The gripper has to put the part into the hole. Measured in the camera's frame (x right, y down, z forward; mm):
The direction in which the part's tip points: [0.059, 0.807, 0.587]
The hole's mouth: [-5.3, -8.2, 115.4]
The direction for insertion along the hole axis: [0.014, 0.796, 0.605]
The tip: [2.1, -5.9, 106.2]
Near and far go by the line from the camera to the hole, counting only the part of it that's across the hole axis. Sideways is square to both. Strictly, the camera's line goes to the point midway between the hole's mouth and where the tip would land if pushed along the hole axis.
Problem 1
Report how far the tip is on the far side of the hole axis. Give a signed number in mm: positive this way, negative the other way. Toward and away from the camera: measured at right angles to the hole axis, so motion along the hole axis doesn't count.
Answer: -8.9
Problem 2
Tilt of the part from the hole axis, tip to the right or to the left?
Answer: Right
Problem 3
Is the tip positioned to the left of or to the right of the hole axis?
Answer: Right
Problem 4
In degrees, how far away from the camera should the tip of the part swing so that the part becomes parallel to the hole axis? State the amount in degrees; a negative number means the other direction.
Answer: 1
